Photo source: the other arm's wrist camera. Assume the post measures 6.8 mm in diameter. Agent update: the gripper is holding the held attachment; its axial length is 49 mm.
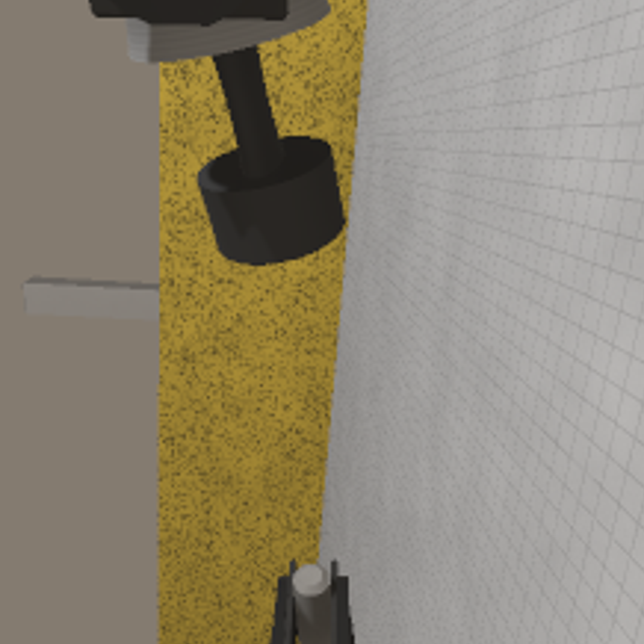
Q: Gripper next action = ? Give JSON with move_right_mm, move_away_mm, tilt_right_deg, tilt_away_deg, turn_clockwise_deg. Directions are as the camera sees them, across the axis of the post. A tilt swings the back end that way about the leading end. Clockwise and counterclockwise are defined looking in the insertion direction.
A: {"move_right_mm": 0.6, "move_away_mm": 2.1, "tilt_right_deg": 9, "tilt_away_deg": -4, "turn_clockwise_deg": 0}

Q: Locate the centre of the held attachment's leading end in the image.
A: (282, 234)

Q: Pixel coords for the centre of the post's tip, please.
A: (311, 575)

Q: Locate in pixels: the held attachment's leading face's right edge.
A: (345, 220)

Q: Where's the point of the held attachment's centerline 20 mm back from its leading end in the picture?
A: (233, 44)

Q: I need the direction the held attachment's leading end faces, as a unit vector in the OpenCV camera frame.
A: [0.18, 0.78, 0.60]

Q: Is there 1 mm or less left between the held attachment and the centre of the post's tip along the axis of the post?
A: no

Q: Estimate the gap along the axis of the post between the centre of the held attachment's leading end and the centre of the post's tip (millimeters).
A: 70 mm

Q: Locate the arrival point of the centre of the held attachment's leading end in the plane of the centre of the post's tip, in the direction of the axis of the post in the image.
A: (308, 585)
